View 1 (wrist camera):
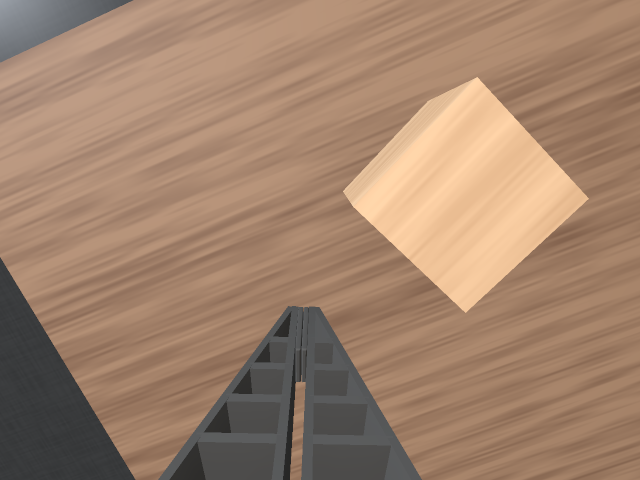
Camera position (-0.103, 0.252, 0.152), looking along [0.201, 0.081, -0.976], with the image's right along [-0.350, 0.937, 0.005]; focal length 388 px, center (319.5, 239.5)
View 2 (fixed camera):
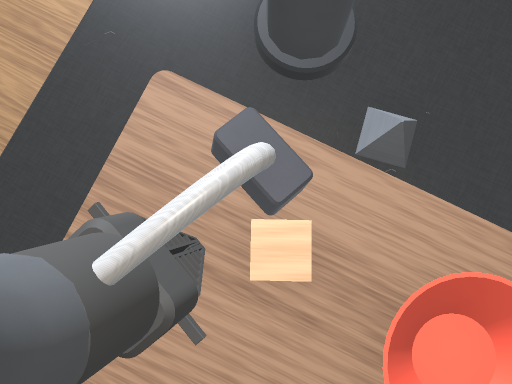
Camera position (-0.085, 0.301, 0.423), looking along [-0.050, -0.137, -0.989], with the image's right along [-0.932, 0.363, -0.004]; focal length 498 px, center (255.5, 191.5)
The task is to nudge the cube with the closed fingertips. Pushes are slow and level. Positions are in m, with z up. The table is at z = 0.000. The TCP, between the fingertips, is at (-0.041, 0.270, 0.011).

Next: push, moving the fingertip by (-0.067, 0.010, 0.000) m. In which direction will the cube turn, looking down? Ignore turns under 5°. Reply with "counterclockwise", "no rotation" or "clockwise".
clockwise

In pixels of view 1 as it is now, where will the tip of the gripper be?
(394, 168)

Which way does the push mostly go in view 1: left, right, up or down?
up

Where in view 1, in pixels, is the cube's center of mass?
(444, 194)
